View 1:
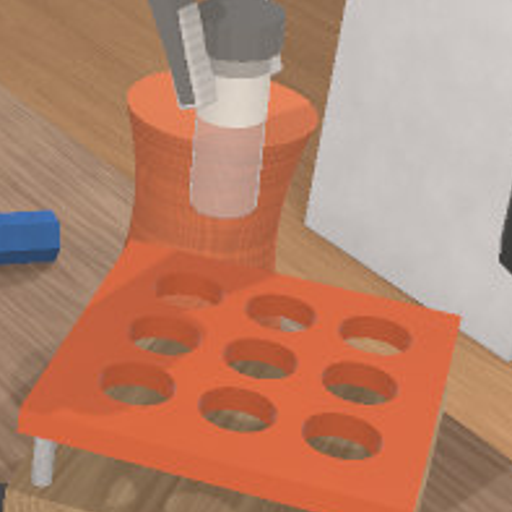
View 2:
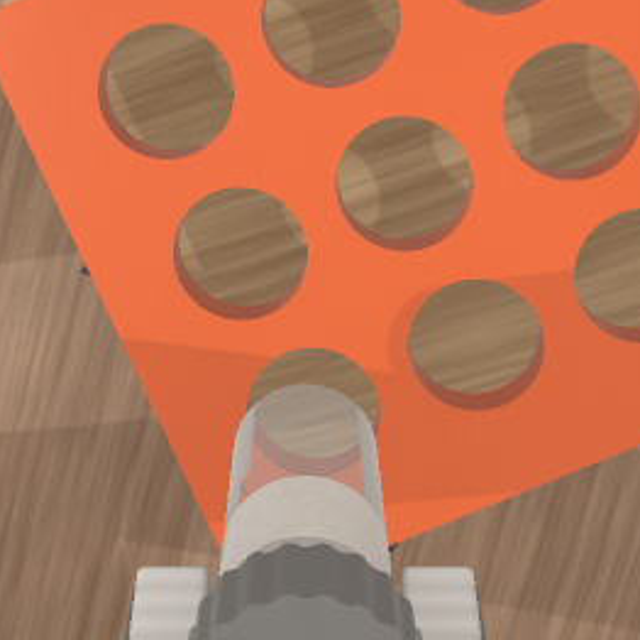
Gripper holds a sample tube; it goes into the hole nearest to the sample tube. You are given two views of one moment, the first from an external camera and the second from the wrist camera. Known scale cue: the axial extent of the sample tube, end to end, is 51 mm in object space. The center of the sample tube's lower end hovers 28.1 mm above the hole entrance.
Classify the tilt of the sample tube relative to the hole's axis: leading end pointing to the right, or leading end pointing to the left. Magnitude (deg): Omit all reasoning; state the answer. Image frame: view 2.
Left, 3°
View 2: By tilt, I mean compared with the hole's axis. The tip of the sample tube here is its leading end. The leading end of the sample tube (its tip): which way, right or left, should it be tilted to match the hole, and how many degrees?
Right, 3°
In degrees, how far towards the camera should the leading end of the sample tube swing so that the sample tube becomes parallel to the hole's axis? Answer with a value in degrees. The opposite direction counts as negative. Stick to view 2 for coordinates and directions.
-1
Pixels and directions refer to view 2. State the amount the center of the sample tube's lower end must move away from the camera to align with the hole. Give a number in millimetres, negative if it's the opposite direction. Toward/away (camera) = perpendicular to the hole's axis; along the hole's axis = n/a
6
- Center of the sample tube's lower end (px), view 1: (222, 204)
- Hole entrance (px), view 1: (188, 290)
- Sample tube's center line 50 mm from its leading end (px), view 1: (240, 16)
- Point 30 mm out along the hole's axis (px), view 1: (204, 188)
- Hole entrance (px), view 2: (313, 412)
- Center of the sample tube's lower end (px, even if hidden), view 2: (305, 448)
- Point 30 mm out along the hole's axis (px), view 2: (302, 507)
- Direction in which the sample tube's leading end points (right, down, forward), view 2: [0.00, -0.16, 0.99]
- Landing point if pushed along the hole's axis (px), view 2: (315, 367)
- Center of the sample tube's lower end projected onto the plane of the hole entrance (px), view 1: (207, 300)
